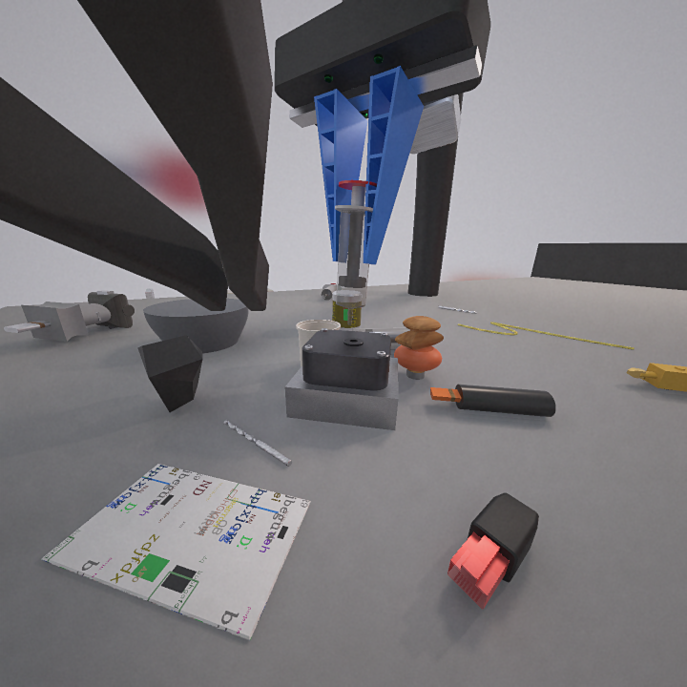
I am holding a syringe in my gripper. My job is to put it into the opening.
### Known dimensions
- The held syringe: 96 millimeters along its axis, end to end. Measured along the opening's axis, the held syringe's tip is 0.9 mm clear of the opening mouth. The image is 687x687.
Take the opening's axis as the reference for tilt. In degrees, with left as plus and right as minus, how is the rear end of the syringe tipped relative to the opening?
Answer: -2°

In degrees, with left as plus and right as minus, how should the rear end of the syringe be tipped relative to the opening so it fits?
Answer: +2°

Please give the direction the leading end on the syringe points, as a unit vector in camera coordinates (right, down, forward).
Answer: [-0.07, 0.93, 0.36]

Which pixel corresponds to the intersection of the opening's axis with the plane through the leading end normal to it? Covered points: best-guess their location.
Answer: (353, 339)

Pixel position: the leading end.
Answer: (349, 324)

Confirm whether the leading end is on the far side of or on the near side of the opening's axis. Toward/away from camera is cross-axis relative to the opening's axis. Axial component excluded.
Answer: far side

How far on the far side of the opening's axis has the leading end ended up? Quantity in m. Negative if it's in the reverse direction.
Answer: 0.038

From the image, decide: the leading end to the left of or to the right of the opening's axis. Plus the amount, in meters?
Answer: 0.003 m left

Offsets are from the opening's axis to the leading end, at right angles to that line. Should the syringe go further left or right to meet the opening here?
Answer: right

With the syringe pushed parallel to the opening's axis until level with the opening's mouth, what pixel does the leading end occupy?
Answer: (349, 325)

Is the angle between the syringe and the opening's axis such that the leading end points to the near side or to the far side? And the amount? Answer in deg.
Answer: 1° to the far side

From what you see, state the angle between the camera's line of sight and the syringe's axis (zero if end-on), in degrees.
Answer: 73

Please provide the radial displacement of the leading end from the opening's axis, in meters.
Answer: 0.038
